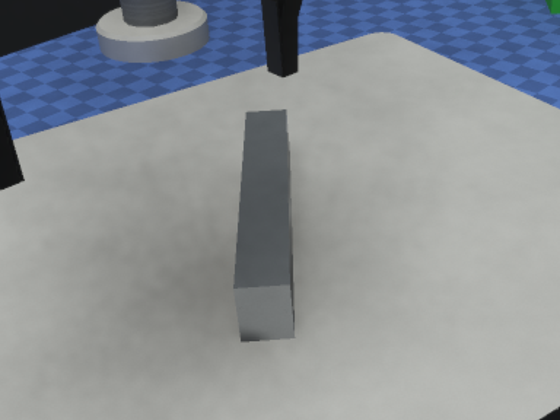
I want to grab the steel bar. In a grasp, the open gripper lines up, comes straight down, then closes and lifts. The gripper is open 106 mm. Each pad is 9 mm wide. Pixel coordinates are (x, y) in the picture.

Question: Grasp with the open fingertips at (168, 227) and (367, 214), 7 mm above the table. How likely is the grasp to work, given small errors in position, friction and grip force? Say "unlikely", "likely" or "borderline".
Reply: likely
